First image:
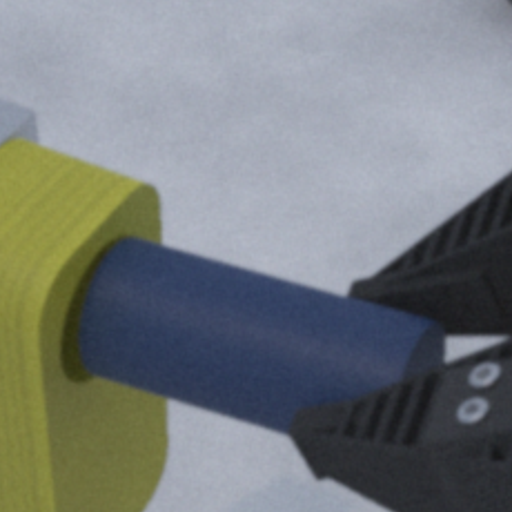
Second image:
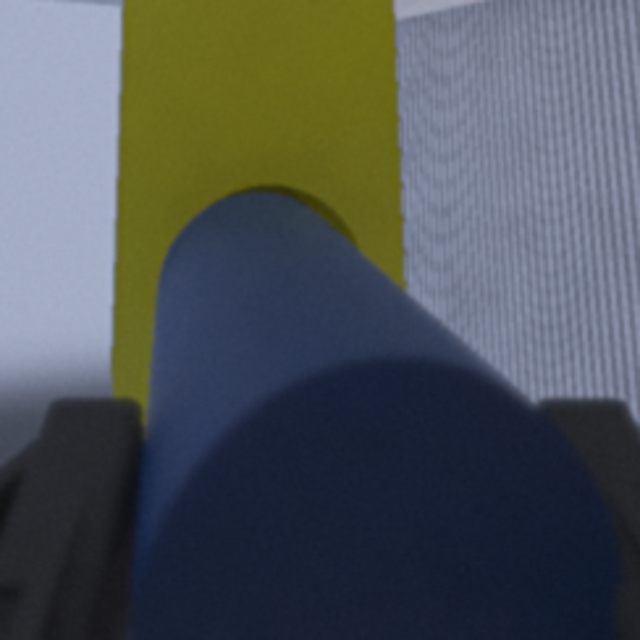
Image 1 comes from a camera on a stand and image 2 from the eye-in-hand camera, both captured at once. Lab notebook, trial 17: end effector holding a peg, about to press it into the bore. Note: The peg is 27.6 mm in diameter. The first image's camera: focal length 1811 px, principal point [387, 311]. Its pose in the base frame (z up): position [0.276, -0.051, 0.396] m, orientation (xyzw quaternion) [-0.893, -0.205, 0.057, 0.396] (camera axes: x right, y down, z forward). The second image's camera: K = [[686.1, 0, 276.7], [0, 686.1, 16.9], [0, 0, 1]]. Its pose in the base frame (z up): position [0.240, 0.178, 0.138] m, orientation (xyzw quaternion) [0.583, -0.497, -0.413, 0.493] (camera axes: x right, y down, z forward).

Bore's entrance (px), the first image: [103, 309]
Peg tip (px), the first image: [117, 307]
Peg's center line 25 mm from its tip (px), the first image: [234, 341]
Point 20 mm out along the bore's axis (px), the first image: [195, 344]
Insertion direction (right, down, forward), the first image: [-0.90, -0.33, 0.27]
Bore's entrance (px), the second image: [268, 290]
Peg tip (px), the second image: [255, 291]
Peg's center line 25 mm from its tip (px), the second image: [282, 359]
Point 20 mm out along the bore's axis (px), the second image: [296, 327]
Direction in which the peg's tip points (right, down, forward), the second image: [-0.15, 0.10, 0.98]
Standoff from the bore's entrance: 1.7 mm
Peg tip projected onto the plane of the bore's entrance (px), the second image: [253, 288]
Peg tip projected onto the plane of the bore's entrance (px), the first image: [109, 304]
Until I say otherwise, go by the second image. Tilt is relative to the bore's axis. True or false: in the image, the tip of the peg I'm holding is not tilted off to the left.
True
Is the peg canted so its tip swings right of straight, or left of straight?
Right
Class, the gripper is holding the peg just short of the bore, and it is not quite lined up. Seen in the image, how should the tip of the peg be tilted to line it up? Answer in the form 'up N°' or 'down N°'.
down 4°
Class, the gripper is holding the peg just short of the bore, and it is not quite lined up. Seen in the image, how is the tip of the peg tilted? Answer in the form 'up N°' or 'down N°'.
up 4°
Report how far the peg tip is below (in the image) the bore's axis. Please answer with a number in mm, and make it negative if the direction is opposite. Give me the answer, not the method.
-0.3
